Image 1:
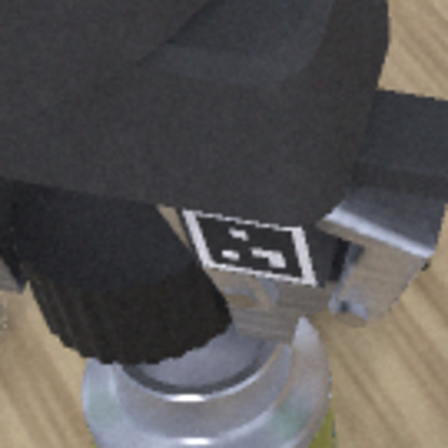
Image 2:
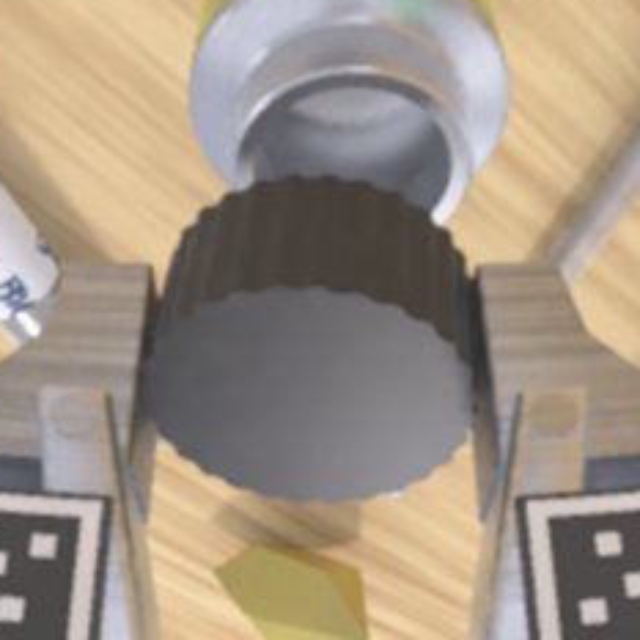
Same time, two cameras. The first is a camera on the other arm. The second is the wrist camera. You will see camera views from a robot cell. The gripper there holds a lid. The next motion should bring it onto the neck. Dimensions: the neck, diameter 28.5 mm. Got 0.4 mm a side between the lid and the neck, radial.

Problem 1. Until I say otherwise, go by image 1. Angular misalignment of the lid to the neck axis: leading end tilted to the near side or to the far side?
Near side
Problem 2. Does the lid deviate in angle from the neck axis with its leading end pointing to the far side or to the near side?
Near side
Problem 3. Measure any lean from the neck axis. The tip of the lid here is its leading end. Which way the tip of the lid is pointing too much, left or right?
It points too much to the right.
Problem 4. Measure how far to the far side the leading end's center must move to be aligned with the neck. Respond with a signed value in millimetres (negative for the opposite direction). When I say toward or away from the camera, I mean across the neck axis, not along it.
2.2
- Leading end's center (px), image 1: (149, 279)
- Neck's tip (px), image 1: (196, 326)
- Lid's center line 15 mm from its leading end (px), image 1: (127, 210)
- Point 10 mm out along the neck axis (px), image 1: (189, 286)
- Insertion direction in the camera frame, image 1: [-0.03, 0.62, 0.78]
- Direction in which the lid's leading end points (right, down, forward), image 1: [0.04, 0.63, 0.78]
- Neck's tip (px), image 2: (352, 171)
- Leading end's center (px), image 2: (319, 292)
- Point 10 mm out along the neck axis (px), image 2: (355, 226)
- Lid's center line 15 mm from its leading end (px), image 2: (309, 396)
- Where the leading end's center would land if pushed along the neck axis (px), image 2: (318, 201)
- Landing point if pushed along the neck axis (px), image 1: (163, 344)
